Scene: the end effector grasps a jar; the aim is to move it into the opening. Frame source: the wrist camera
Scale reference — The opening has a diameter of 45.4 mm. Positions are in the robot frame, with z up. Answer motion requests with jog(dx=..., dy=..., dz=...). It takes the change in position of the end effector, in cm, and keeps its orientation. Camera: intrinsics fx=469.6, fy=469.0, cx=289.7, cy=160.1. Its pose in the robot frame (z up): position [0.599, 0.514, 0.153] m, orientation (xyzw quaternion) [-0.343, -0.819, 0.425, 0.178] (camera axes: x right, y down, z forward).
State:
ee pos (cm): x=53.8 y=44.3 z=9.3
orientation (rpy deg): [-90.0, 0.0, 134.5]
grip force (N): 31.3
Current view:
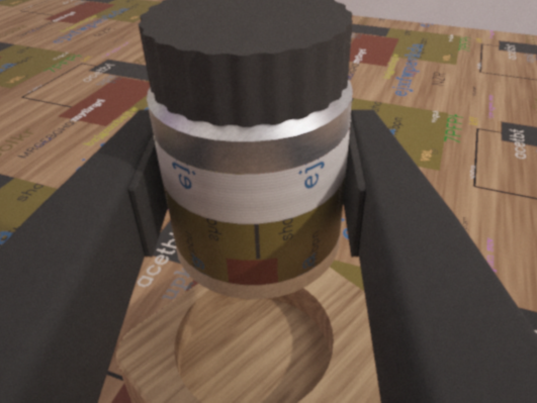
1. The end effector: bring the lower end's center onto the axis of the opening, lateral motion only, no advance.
jog(dx=0.2, dy=-0.2, dz=0.0)
